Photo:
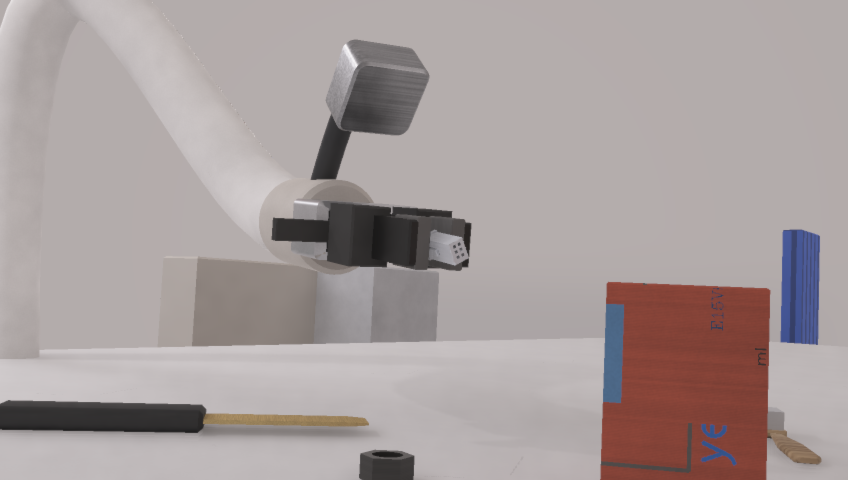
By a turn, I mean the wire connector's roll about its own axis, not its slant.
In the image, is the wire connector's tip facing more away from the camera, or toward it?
Toward
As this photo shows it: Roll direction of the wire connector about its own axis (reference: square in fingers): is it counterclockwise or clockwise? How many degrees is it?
27° counterclockwise
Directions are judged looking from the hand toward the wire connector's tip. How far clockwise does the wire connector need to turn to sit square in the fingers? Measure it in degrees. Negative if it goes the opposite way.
-27
